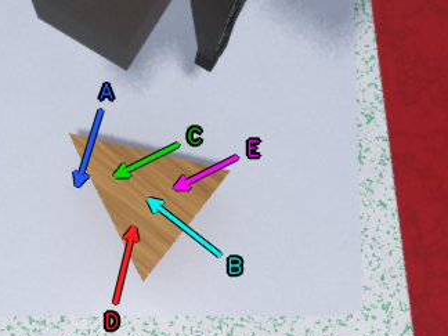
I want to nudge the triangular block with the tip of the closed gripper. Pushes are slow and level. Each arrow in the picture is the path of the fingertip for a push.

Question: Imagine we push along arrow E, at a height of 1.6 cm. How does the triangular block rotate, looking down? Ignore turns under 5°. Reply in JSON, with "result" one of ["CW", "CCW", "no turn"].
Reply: {"result": "CW"}
